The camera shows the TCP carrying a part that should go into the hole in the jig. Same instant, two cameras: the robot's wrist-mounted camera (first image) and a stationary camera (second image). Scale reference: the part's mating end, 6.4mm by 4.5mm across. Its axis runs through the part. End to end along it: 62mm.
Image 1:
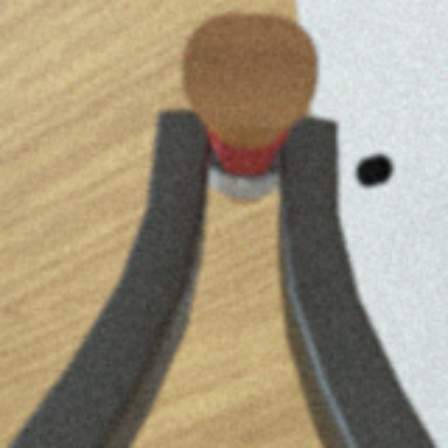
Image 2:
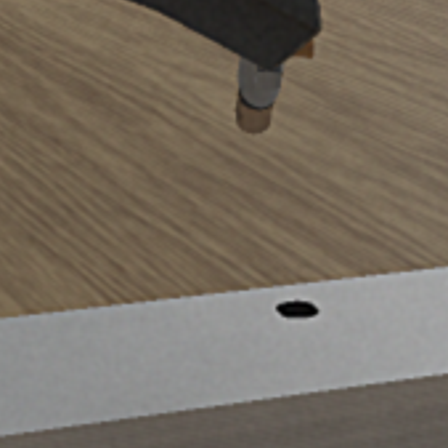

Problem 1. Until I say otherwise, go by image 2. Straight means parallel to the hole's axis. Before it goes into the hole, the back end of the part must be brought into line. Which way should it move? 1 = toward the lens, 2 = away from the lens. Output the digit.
2

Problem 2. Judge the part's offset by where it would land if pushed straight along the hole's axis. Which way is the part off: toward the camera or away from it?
Away from the camera, 8 mm.

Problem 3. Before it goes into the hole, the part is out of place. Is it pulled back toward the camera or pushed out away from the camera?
Pushed out

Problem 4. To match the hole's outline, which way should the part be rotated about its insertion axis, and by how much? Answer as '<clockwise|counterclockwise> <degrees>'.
counterclockwise 10

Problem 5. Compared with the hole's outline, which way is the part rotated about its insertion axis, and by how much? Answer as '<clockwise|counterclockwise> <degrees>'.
clockwise 10

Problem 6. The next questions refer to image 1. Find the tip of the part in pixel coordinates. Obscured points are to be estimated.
(243, 189)

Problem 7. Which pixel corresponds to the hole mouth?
(374, 170)

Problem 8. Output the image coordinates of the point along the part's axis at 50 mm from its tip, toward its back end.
(248, 101)

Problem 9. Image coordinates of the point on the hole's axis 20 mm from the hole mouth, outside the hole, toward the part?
(307, 155)

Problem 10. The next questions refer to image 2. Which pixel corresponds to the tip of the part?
(252, 116)

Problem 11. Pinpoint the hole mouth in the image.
(297, 309)

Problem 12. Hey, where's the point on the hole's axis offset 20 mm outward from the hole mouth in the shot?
(296, 159)

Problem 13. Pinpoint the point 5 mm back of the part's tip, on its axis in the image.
(257, 90)

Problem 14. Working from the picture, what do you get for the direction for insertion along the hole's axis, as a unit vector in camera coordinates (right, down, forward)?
[-0.02, 0.98, 0.18]

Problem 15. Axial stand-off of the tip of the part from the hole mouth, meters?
0.024 m

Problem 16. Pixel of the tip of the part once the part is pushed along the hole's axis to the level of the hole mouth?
(254, 290)

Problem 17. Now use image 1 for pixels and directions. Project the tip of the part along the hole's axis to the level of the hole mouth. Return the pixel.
(327, 204)

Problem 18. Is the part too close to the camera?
No.

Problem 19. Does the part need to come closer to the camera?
Yes.
